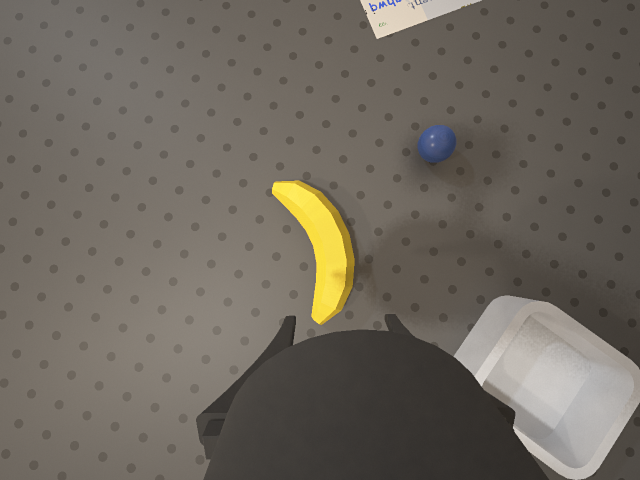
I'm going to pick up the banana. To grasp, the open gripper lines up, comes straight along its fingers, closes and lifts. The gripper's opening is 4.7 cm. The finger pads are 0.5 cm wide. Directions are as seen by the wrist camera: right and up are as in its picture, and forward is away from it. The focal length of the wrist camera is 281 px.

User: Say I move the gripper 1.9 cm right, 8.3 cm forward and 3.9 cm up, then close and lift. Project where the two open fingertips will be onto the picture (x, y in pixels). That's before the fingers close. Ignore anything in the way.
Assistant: [327, 243] and [384, 242]

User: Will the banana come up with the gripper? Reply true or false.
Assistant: false

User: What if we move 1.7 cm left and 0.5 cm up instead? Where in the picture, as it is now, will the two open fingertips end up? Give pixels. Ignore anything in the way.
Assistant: [264, 310] and [353, 308]

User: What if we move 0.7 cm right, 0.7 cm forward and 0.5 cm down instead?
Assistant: [309, 325] and [393, 323]

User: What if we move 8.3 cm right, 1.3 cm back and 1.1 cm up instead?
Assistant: [464, 303] and [560, 301]

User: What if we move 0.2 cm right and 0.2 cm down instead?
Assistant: [299, 322] and [387, 321]
